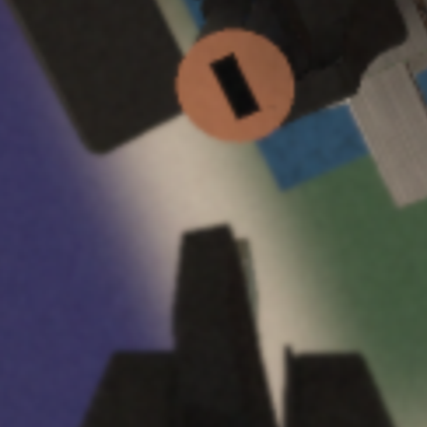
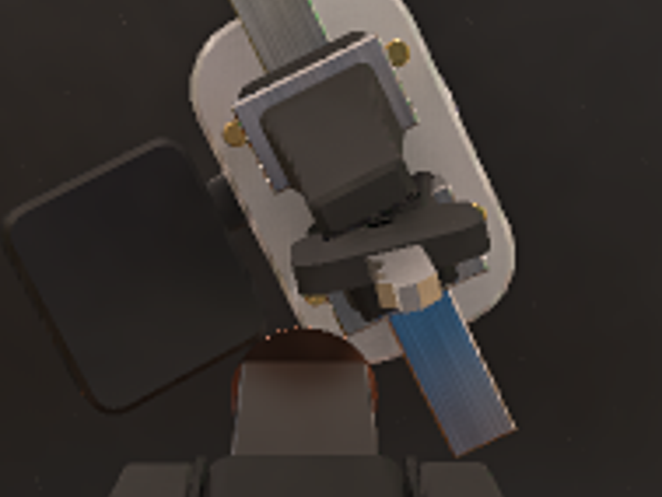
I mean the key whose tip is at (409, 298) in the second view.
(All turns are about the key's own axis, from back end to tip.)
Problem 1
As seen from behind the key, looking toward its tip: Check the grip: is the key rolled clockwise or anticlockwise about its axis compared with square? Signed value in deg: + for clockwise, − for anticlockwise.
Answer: -13
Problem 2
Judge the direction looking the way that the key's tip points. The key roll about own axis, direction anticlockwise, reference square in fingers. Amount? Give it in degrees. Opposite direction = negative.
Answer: +13
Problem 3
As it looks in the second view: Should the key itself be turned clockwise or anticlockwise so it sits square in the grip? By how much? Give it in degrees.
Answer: 13° anticlockwise
